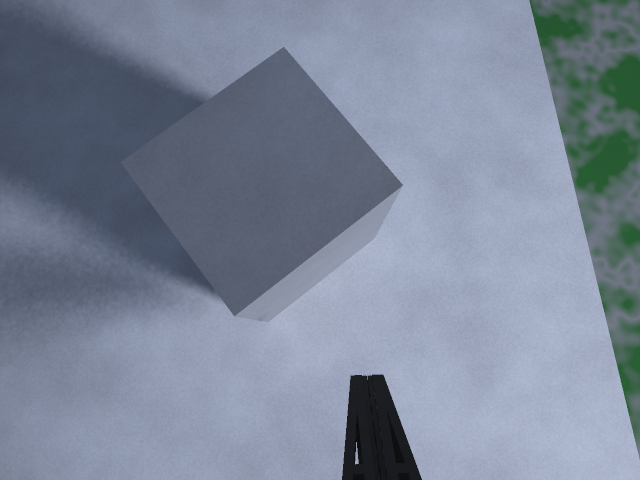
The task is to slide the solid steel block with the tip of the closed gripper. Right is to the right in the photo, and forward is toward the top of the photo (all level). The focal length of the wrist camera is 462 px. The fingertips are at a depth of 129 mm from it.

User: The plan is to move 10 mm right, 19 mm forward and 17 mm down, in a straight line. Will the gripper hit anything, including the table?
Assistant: No
